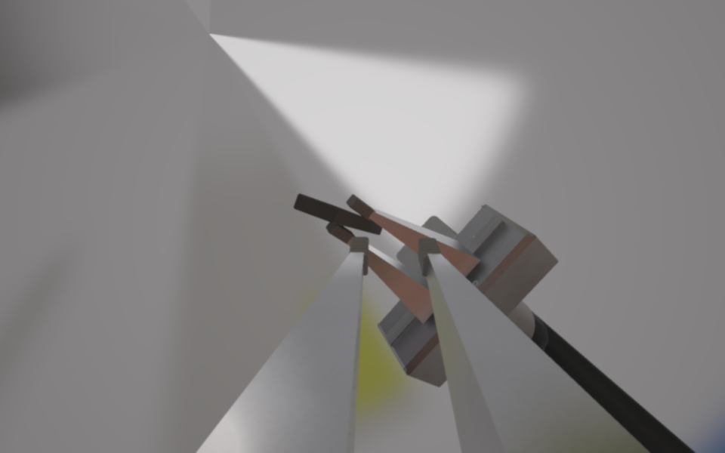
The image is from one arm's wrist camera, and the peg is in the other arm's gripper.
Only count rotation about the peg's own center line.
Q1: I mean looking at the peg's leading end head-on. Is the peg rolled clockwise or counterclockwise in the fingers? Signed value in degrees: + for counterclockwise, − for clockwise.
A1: 21.2
